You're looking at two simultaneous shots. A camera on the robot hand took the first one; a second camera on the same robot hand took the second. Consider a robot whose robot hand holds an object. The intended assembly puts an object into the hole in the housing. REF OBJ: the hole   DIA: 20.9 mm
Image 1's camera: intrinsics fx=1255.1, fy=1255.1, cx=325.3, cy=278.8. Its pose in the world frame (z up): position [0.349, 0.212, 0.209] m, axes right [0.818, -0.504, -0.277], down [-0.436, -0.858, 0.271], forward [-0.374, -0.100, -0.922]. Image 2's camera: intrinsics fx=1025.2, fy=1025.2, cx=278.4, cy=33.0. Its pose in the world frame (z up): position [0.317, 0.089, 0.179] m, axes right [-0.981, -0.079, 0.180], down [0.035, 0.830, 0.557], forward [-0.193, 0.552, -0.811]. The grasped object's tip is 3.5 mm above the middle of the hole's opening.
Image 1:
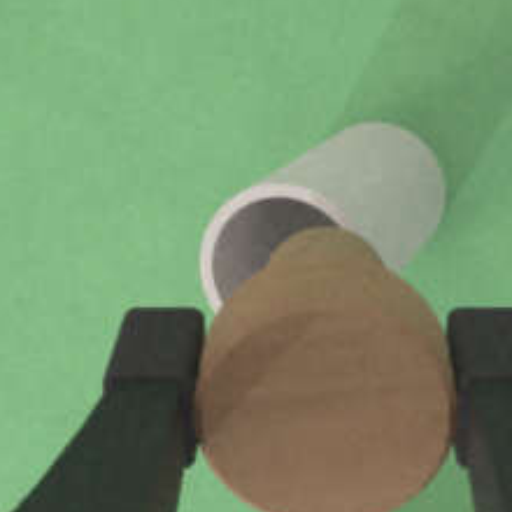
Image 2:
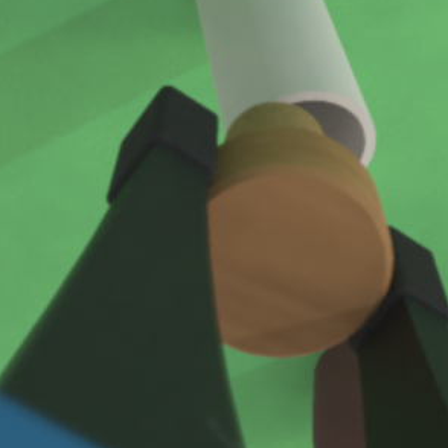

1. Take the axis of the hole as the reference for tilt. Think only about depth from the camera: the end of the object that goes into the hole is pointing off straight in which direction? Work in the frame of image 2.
Away from the camera

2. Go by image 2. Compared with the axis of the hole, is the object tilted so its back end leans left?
yes

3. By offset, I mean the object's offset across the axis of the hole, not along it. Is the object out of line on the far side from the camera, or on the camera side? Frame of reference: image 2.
On the camera side, 5.3 mm.

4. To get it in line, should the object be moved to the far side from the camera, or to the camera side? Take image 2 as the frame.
To the far side from the camera, 5.3 mm.
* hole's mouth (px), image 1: (283, 272)
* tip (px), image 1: (325, 284)
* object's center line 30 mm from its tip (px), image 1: (325, 396)
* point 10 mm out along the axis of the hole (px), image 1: (259, 292)
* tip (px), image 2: (274, 148)
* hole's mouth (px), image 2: (304, 150)
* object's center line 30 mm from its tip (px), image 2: (281, 246)
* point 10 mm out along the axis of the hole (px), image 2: (316, 191)
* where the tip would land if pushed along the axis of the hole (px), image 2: (270, 134)
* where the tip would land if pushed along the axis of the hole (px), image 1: (333, 276)
